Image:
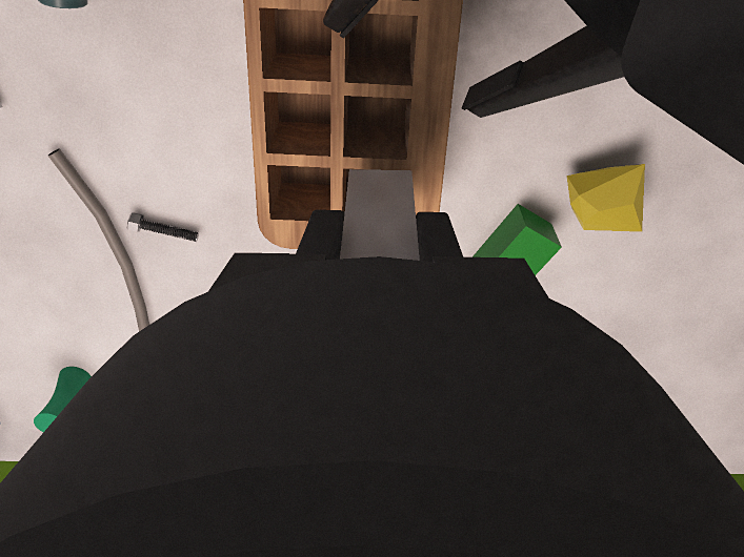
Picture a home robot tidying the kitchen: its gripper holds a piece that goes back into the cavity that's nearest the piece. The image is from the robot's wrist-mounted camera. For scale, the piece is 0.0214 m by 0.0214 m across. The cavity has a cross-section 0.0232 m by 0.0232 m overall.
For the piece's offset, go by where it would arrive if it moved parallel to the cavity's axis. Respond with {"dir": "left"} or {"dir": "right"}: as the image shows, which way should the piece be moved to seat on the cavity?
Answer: {"dir": "left"}
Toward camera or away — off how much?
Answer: 8.1 mm toward the camera.
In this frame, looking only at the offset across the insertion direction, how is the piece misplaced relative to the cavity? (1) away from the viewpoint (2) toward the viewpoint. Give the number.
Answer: 2
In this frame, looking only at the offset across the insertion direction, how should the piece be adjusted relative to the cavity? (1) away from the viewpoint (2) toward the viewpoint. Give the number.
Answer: 1
